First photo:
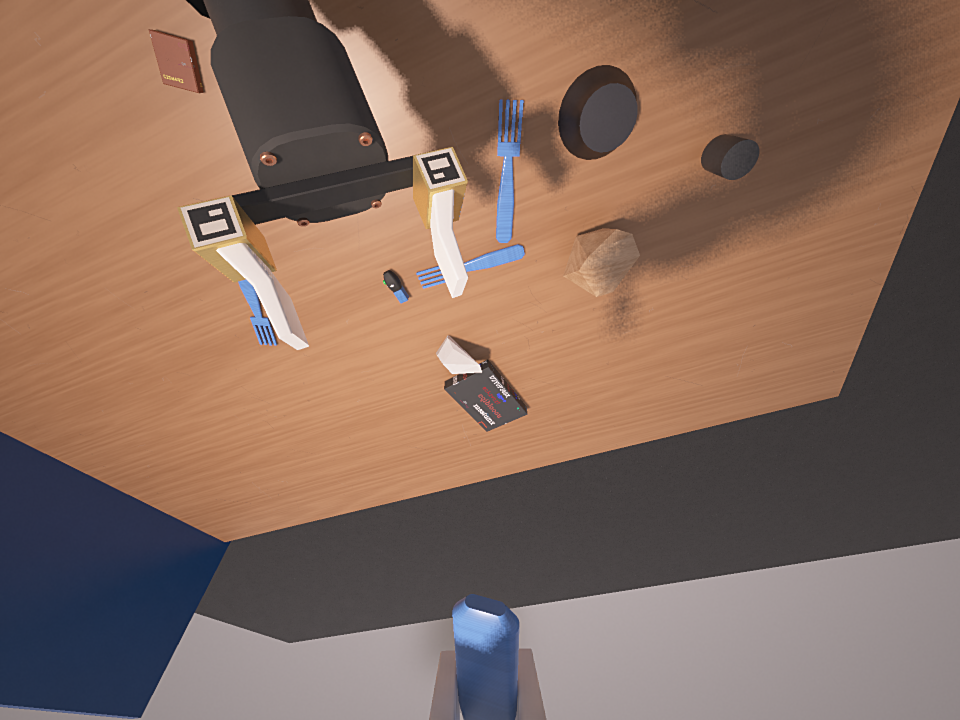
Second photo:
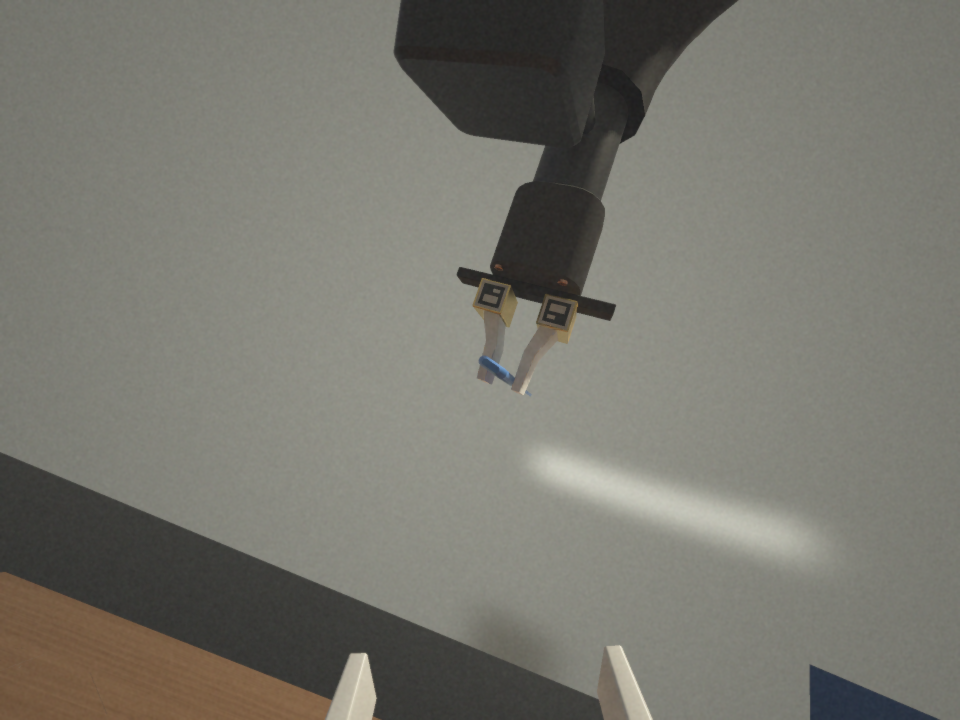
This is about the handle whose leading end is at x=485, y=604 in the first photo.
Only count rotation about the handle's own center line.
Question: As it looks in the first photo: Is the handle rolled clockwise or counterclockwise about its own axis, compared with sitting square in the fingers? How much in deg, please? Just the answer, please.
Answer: Clockwise, 17°

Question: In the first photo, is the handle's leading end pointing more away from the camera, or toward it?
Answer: Toward

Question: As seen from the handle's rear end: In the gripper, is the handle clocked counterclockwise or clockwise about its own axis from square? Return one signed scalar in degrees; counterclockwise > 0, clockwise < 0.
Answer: 17

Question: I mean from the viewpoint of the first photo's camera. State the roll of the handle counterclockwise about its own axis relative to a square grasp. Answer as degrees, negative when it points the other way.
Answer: -17

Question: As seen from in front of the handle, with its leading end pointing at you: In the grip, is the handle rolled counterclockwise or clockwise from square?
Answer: Clockwise
